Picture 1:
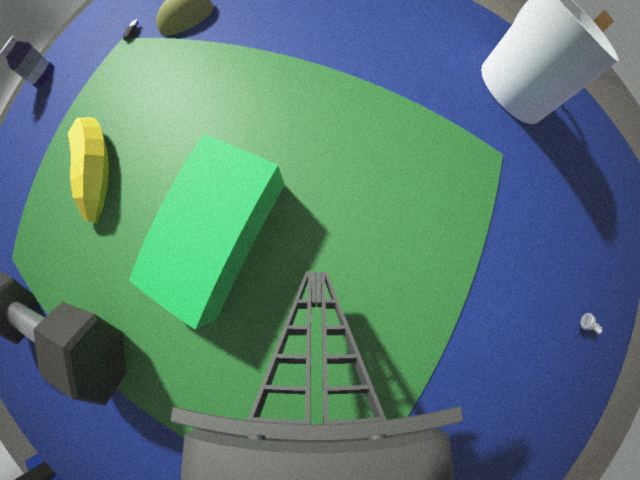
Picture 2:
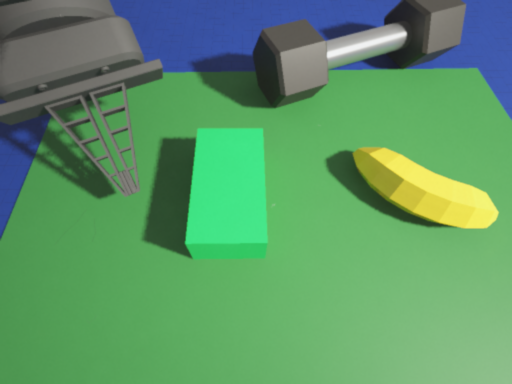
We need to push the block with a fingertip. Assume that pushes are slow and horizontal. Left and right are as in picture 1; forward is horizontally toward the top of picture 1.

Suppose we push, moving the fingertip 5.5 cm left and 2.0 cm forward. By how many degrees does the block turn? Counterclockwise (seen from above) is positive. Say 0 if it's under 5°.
0

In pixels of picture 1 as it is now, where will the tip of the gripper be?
(207, 232)

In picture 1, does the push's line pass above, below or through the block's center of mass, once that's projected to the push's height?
Through it

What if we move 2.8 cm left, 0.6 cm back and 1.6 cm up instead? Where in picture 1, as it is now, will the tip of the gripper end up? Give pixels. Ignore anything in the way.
(250, 288)
